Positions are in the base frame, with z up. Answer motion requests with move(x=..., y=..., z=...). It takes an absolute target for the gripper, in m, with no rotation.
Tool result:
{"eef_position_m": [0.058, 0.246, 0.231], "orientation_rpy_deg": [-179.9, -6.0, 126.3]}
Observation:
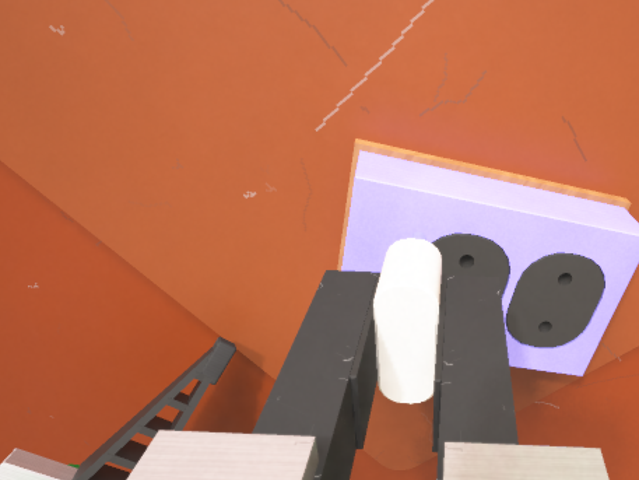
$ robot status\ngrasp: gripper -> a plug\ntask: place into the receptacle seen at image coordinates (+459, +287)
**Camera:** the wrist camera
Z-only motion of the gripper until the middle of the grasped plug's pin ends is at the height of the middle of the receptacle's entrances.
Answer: move(x=0.058, y=0.246, z=0.224)
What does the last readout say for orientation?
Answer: [-179.9, -6.0, 126.3]
